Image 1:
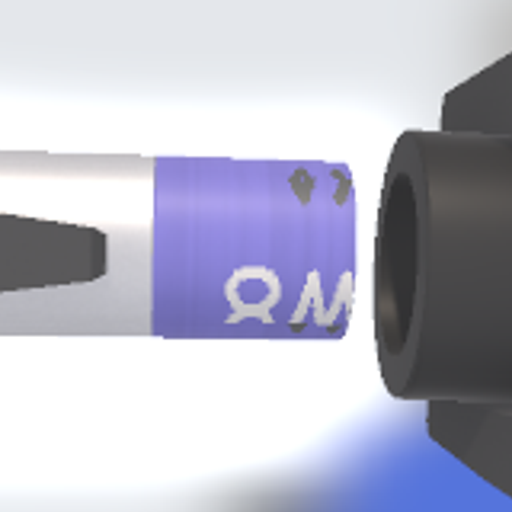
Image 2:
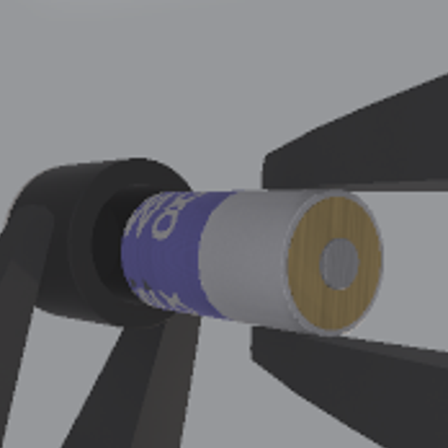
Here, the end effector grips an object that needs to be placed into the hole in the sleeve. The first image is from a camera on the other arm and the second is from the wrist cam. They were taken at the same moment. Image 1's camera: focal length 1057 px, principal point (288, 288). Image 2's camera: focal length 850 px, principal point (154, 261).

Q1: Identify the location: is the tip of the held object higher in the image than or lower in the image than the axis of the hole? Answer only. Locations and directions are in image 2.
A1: lower

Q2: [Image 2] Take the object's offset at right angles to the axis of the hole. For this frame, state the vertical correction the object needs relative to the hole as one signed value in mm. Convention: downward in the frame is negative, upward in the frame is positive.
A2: +1.2 mm

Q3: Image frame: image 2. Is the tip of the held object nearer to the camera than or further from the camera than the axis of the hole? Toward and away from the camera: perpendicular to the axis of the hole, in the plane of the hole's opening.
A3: further

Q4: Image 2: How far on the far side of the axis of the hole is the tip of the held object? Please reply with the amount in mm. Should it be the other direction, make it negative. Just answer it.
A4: +1.5
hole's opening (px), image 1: (396, 264)
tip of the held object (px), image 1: (342, 251)
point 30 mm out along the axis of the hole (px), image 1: (191, 255)
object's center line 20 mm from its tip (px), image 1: (204, 248)
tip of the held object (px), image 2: (169, 250)
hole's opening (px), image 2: (142, 244)
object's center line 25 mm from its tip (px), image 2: (242, 256)
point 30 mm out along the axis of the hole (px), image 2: (228, 247)
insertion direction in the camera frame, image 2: [-0.59, -0.04, 0.81]
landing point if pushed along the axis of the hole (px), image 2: (147, 249)
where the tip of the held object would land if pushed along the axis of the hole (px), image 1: (398, 253)
